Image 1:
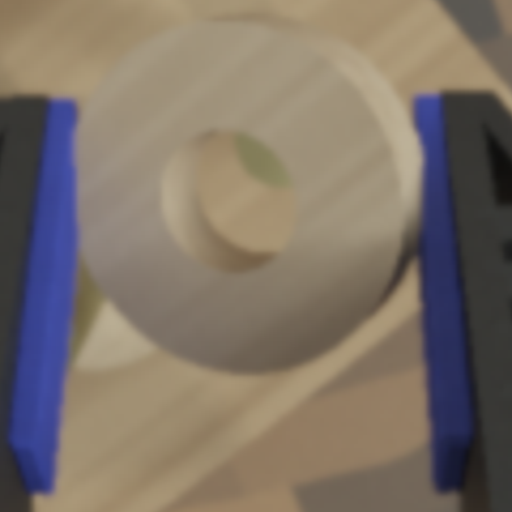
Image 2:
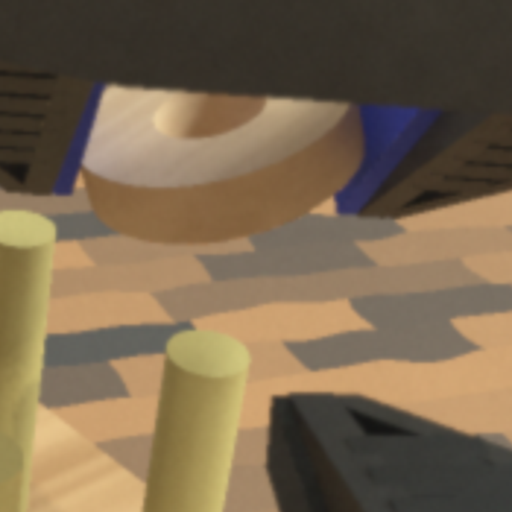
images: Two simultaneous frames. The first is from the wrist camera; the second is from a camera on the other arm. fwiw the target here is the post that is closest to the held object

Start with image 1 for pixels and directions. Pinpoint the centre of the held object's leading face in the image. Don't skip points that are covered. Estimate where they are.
(260, 185)
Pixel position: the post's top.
(282, 142)
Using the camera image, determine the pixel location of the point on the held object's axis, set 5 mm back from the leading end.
(235, 197)
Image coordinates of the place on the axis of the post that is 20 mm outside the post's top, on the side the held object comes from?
(279, 178)
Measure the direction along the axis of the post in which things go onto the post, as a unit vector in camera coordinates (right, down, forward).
[0.00, -0.05, 1.00]
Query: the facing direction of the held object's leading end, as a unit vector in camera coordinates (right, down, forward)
[0.35, -0.08, 0.94]
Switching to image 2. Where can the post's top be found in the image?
(208, 352)
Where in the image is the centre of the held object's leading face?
(224, 166)
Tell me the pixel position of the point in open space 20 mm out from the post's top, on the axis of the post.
(236, 183)
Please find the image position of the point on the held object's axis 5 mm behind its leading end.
(213, 122)
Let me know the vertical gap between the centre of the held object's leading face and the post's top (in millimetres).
21.8 mm
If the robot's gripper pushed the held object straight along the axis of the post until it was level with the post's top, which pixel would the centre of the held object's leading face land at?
(194, 353)
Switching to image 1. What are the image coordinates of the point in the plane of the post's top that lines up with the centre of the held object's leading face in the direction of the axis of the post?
(266, 144)
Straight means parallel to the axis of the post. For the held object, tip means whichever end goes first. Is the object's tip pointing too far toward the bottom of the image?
No
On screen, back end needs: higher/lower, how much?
Higher, 2°
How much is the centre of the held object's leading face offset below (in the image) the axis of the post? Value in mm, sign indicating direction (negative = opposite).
0.2
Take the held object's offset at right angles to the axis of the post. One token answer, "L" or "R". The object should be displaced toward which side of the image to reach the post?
R
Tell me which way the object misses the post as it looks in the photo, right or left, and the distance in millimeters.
Left, 1.5 millimeters
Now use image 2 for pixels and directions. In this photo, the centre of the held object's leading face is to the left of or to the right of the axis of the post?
left
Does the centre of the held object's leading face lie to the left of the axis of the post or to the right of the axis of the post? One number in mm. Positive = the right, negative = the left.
-1.4
